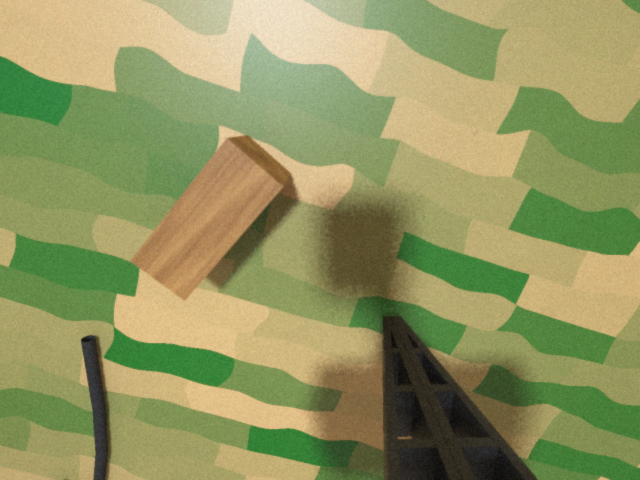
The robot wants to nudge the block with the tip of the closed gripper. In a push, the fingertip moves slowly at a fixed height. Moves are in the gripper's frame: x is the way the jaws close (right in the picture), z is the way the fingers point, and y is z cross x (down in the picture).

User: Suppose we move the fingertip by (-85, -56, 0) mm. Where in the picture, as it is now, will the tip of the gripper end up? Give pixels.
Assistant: (180, 206)

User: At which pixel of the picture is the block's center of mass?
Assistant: (218, 212)

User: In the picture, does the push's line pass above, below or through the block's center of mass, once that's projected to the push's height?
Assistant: Below it

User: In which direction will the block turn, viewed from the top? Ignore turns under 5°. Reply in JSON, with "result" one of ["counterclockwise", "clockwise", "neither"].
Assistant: {"result": "clockwise"}

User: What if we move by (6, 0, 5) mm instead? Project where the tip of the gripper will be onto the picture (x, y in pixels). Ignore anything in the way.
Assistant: (402, 323)
